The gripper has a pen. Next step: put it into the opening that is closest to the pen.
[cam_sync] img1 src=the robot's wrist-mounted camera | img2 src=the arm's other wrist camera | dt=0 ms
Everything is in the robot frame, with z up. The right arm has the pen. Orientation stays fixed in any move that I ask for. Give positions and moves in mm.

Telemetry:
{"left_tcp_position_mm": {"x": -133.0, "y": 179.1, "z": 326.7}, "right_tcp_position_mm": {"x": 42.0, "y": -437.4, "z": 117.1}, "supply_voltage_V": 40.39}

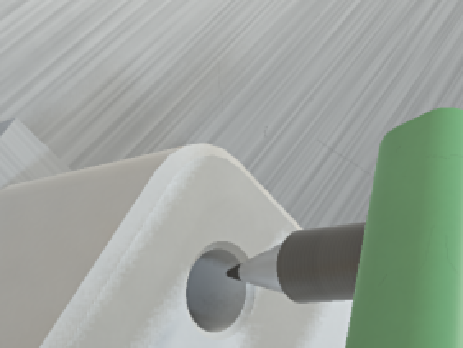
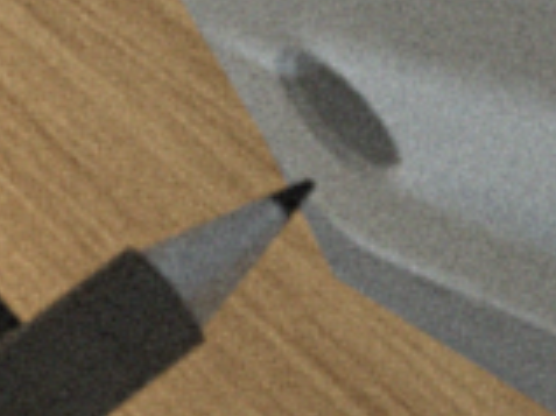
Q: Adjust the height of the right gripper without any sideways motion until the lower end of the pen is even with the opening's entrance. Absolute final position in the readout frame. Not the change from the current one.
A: {"x": 42.0, "y": -437.4, "z": 113.1}
